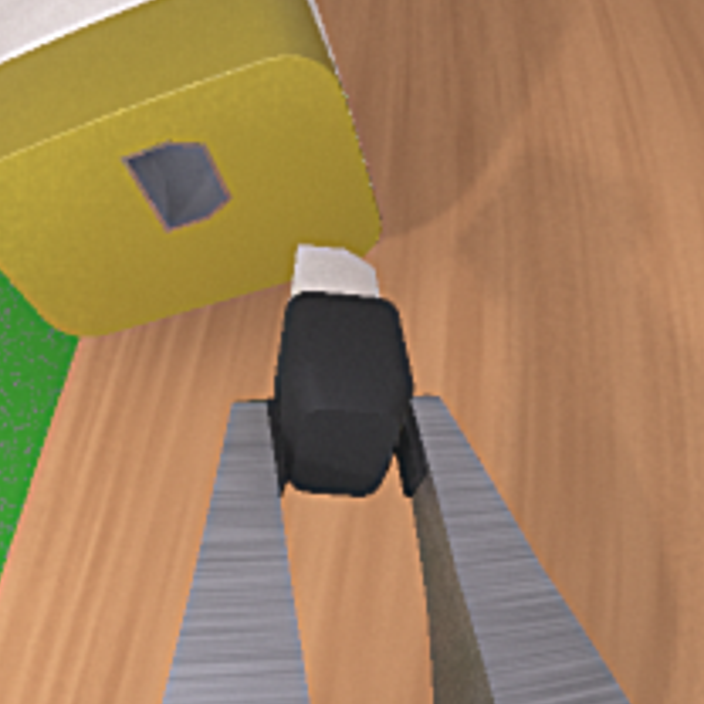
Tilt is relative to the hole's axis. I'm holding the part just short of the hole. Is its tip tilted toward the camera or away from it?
Away from the camera.

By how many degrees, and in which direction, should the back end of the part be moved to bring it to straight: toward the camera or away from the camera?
17°, away from the camera

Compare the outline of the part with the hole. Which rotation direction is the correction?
Counterclockwise

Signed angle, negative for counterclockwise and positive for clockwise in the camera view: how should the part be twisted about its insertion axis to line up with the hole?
-24°

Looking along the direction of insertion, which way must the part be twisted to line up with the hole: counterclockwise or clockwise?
counterclockwise

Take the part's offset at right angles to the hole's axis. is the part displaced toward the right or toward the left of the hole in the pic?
toward the right

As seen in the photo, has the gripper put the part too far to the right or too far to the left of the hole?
It has put it too far to the right.

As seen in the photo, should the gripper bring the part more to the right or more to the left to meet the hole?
It should bring it more to the left.

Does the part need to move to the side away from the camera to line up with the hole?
No

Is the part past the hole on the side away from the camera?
Yes

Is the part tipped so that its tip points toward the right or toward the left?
Its tip points toward the right.

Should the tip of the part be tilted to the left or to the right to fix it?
The tip should be tilted to the left.
